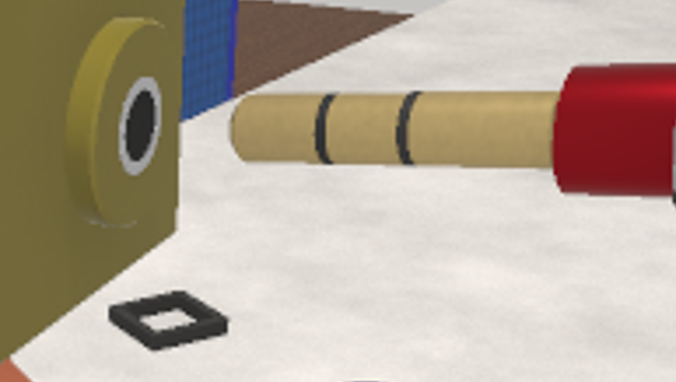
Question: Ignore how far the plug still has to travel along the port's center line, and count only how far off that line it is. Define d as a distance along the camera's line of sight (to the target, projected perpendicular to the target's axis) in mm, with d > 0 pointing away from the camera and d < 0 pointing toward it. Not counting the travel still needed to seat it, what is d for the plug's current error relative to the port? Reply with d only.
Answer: 2.8
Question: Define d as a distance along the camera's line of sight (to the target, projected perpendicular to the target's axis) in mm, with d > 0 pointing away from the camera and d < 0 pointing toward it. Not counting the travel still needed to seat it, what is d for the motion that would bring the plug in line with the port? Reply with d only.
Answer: -2.8
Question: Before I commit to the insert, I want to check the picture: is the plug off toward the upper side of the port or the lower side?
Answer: It's off toward the upper side in the picture.
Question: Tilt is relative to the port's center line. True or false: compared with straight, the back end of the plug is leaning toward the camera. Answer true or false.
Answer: true
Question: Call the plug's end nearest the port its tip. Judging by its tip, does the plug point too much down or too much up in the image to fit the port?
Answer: down
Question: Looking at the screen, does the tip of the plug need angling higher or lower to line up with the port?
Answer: Higher
